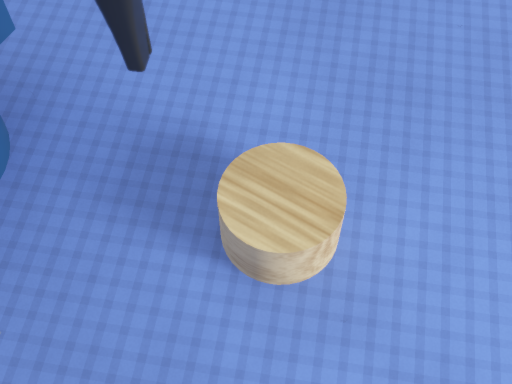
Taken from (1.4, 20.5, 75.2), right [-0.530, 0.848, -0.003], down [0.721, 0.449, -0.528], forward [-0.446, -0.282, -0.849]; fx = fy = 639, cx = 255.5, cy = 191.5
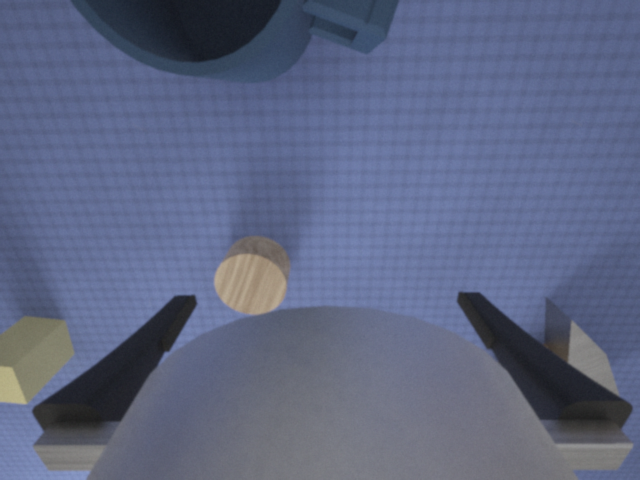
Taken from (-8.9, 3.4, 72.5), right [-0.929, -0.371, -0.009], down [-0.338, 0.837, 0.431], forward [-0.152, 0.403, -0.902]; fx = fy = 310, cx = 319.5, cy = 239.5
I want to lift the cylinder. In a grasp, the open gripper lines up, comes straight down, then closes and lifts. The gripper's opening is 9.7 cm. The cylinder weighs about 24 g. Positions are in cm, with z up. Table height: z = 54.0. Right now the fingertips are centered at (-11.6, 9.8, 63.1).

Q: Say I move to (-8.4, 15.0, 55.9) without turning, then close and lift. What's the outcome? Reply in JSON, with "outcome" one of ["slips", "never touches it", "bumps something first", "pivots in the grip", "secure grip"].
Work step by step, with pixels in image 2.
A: Open fingertips: (171, 277) and (324, 275)
Their height above the table: 1.9 cm
Way in: clear.
The fingers overlap it by 0.6 cm from their tips.
Width at the pads: 4.3 cm
Once gripped, the pads press on it head-on.
Weight: about 24 g
Center of mass: (254, 274), 0.3 cm horizontally from the middle of where it's gripped
The pads can hold that.
Answer: {"outcome": "secure grip"}

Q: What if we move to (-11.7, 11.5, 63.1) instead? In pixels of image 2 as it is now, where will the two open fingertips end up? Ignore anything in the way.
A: (191, 332) and (437, 329)

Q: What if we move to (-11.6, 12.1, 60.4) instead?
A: (207, 301) and (408, 298)

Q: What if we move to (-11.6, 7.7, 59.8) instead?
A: (234, 217) and (454, 213)

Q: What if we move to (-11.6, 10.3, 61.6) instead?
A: (206, 288) and (437, 285)

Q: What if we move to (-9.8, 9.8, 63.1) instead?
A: (149, 284) and (415, 281)

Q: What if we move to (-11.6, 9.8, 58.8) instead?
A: (227, 248) and (423, 245)

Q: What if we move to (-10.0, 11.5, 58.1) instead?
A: (195, 257) and (377, 254)

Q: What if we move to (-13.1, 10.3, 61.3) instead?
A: (243, 293) and (464, 291)
